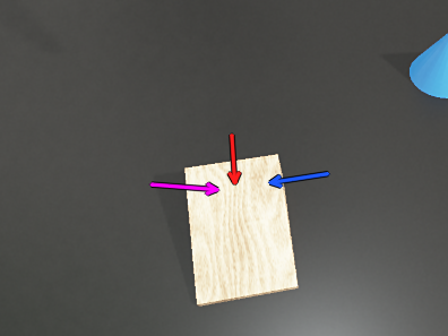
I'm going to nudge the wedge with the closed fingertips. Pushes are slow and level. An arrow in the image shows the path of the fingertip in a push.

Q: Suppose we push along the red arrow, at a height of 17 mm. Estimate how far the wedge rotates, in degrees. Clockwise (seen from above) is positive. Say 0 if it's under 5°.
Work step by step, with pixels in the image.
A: The push goes from (231, 135) to (234, 182).
In the image, it goes mostly down.
The center of mass is at (240, 215). Projected to the push's height, it's at (236, 206).
The push's line passes through the center of mass.
Pushing down, through the center of mass, slides it with almost no turn.
Answer: 0
